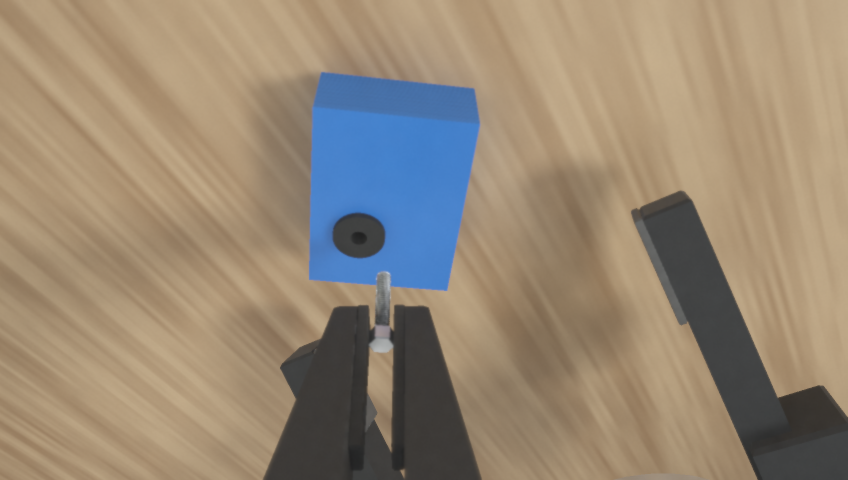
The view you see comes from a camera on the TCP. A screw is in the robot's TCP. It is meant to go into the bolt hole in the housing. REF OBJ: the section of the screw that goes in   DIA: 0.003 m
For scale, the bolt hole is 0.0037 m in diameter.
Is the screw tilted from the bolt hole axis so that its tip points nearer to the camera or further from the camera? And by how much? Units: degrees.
Nearer, 4 degrees
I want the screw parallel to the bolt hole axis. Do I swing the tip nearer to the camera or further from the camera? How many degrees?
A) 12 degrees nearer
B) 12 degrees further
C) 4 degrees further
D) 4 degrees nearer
C
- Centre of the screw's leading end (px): (383, 275)
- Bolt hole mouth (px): (358, 238)
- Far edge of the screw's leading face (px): (383, 280)
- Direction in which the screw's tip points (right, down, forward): [-0.02, -0.68, 0.73]
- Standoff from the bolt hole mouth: 12.2 mm
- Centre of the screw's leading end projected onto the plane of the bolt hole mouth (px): (385, 239)
